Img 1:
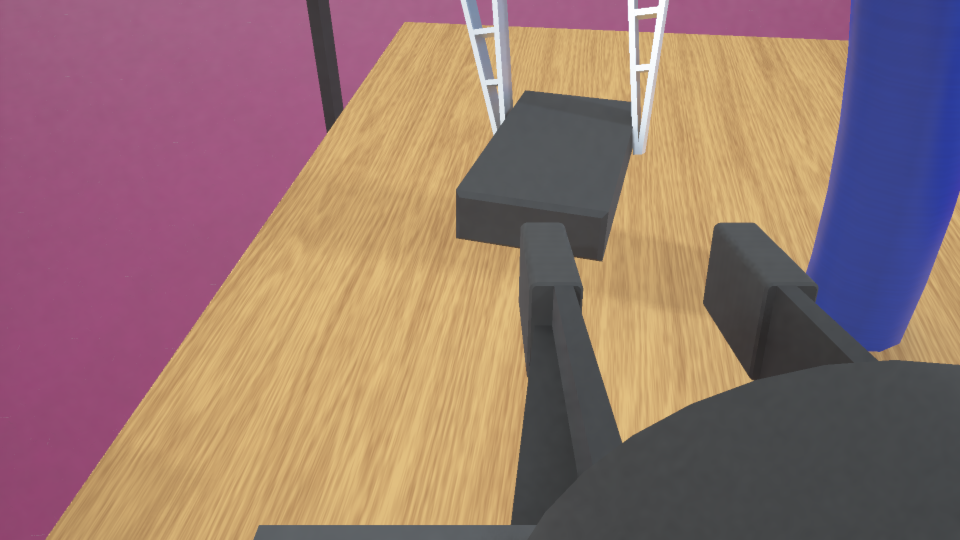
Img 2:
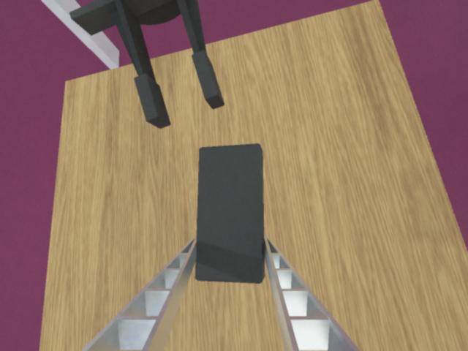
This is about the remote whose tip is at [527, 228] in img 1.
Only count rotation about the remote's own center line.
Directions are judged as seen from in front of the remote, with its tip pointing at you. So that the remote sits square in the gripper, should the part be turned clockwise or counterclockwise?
counterclockwise
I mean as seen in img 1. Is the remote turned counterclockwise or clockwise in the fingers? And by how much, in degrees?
clockwise, 11°
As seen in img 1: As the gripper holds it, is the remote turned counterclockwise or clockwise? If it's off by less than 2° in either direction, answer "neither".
clockwise
